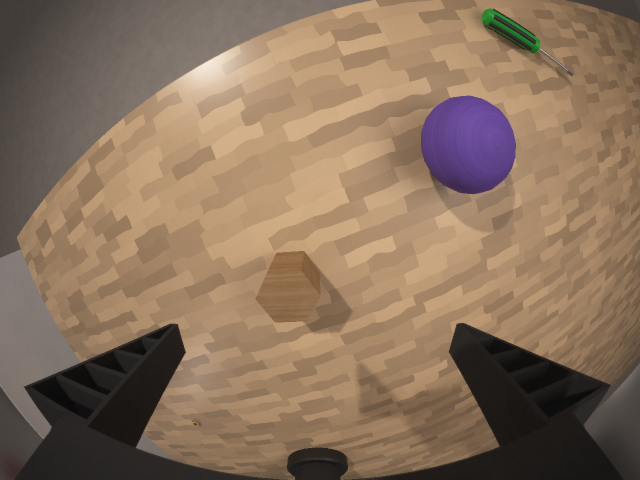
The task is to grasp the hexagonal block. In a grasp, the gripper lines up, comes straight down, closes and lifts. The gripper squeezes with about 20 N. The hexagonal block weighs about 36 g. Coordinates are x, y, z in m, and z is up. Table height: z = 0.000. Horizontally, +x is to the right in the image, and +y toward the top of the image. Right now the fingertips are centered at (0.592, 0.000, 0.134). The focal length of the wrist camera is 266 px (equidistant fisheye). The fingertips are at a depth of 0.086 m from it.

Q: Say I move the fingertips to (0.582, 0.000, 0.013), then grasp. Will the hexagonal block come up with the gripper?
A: No

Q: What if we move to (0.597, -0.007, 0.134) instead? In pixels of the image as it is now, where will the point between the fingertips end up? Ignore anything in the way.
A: (332, 362)

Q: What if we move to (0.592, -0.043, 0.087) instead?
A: (317, 356)
